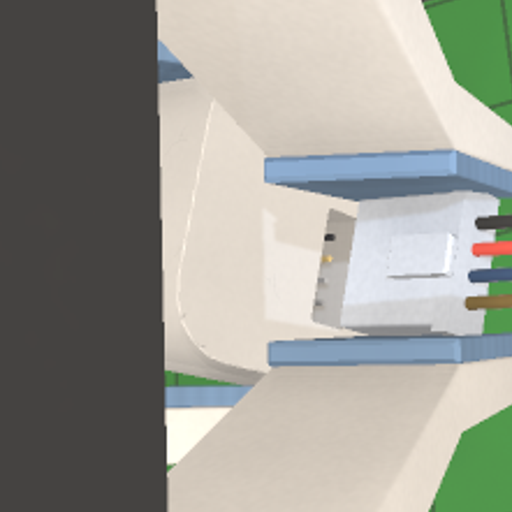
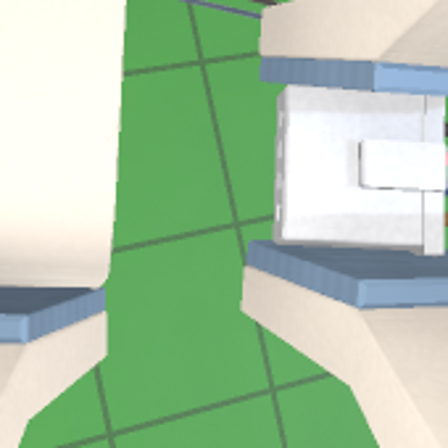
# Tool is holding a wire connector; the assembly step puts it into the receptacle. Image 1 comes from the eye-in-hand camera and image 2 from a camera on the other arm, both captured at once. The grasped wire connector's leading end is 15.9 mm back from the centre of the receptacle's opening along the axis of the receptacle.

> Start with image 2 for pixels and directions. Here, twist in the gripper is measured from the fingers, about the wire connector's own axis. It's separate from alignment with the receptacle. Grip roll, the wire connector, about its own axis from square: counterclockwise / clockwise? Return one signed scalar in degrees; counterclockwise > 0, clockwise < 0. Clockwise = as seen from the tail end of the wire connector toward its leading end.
-13.5
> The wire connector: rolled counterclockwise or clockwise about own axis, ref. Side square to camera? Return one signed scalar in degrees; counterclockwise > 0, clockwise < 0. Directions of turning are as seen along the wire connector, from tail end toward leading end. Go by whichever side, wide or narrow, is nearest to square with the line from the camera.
-9.2
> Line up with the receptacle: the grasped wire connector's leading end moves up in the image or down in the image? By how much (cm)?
0.16 cm up
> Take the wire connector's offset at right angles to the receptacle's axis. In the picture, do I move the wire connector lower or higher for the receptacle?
Move it higher in the picture.
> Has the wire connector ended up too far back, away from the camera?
No
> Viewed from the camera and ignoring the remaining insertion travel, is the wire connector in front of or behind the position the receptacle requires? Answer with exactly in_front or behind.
in_front
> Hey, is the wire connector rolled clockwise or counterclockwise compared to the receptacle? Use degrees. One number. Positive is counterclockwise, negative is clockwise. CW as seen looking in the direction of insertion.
0.0
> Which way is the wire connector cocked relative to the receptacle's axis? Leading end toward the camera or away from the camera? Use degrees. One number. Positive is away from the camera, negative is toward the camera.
0.0
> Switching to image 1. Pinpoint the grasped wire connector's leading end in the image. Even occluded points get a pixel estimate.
[364, 268]
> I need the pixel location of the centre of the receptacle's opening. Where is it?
[336, 269]
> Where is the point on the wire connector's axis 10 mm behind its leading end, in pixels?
[433, 265]
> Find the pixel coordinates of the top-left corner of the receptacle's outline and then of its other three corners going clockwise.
[329, 207], [361, 220], [343, 330], [310, 321]
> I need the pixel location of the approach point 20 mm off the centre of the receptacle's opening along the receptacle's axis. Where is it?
[457, 263]
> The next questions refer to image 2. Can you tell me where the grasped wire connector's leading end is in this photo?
[279, 164]
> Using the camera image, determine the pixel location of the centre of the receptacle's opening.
[108, 138]
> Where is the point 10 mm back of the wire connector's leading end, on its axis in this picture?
[380, 170]
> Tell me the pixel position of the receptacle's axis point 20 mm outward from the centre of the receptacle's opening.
[298, 150]
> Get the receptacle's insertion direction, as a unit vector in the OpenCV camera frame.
[-0.98, -0.06, -0.20]
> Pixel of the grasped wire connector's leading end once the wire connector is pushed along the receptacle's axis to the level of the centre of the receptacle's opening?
[112, 154]
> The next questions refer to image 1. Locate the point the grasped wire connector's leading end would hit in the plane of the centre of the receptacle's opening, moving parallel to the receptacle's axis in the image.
[265, 273]
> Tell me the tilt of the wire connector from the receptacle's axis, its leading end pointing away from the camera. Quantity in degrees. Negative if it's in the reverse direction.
0.0
